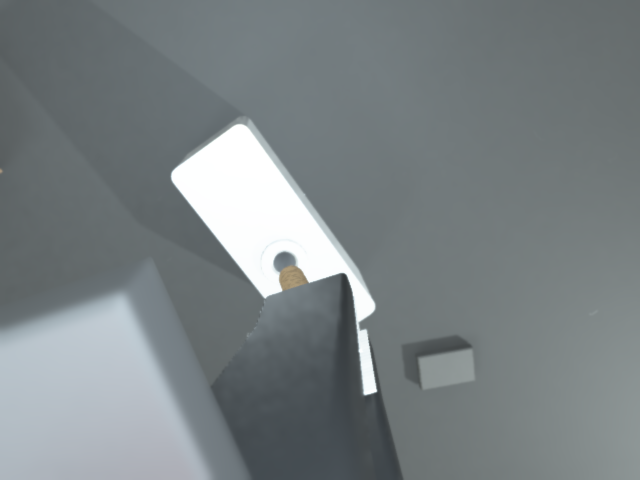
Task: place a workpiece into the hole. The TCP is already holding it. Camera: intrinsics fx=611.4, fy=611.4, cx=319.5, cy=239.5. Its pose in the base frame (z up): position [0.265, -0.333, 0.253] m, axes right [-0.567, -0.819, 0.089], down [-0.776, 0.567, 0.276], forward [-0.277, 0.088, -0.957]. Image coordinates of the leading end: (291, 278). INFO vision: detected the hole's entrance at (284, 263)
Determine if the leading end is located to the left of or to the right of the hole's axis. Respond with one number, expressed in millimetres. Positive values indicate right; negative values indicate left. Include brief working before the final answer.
Leading end at (291, 278), hole at (284, 263)
Gap along the axis ≈ 33.7 mm
Pushed straight in, it lands at (287, 248)
Its miss has a component of 4.9 px right
Scale that way ≈ 2.63 px/mm
Offset = 4.9 / 2.63 = 1.9 mm
So: 1.9

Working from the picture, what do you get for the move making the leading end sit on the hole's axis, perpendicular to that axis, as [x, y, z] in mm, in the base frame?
[-4.3, 4.5, 0.0]

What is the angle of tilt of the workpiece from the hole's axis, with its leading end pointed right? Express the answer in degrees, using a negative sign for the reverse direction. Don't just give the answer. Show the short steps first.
Leading end at (291, 278)
10 mm back along its center line: (295, 286)
If it were straight, that would be at (293, 288)
The difference has a component of 2.7 px right
At about 3.22 px/mm, that's 2.7 / 3.22 = 0.8 mm
Its tail end leans asin(0.8 / 10) = 5° that way, so its leading end points left
So: -5

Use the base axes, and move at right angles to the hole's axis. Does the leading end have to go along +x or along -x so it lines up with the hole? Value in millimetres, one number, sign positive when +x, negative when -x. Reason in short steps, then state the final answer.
Move right ≈ -1.9 mm, along [-0.49, -0.87, 0.00]
Move to the far side ≈ 5.9 mm, along [-0.87, 0.49, 0.00]
x: -1.9 × -0.49 + 5.9 × -0.87 = -4.2 mm
So: -4.2

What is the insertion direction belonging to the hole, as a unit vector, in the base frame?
[0.00, 0.00, -1.00]

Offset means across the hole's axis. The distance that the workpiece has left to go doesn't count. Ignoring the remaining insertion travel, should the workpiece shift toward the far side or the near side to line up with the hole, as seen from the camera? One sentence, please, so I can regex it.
It should shift toward the far side.

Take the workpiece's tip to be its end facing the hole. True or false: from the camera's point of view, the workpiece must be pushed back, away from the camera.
True

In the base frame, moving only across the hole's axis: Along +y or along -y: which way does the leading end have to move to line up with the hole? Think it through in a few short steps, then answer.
Move right ≈ -1.9 mm, along [-0.49, -0.87, 0.00]
Move to the far side ≈ 5.9 mm, along [-0.87, 0.49, 0.00]
y: -1.9 × -0.87 + 5.9 × 0.49 = 4.5 mm
So: +y
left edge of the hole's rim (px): (273, 264)
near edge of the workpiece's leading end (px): (290, 266)
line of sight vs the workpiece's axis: 17°
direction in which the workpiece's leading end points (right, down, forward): [-0.17, -0.21, 0.96]
